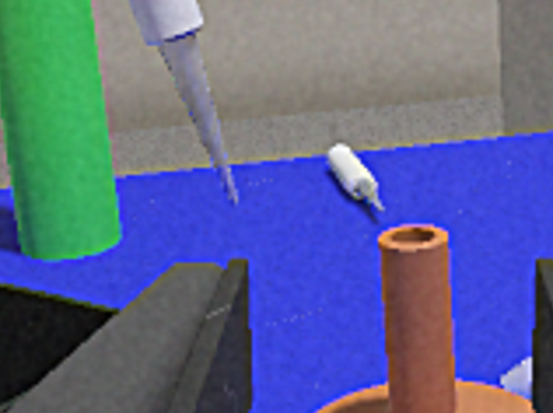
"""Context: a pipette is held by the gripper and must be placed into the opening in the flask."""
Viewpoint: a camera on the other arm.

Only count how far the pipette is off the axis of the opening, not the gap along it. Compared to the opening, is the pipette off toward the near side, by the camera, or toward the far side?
Toward the far side, 18.6 mm.
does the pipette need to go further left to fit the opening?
no
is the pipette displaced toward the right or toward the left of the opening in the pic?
toward the left
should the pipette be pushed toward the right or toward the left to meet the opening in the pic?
toward the right
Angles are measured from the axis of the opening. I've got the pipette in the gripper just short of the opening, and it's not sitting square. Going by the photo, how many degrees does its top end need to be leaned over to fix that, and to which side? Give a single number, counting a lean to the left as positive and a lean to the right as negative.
-13°
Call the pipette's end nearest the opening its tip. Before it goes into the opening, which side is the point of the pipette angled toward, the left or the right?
It's angled toward the right.
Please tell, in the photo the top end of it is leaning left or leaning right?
left
